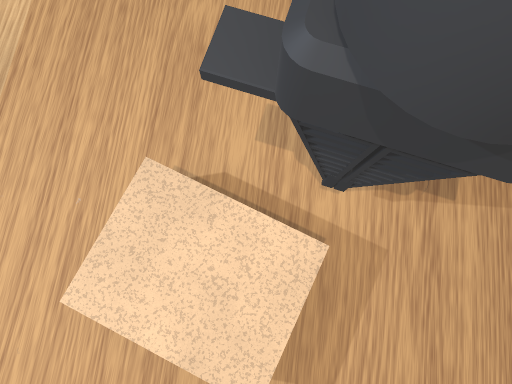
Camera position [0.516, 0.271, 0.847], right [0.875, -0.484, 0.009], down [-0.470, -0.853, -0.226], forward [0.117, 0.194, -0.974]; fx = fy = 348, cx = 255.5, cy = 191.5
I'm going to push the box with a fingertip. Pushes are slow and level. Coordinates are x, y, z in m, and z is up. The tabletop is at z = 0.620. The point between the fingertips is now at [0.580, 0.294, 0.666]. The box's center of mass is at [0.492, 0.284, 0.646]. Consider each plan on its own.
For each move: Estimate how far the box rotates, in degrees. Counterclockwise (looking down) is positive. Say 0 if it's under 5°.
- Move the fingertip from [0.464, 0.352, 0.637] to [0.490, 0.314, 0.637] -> -8
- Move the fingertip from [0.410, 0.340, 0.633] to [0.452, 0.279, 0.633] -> 27
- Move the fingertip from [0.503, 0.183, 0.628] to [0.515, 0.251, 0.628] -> 8
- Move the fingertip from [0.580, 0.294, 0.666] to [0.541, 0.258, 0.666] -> -16
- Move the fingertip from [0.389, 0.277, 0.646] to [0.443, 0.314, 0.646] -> -17
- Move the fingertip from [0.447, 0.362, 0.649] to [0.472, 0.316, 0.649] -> 0
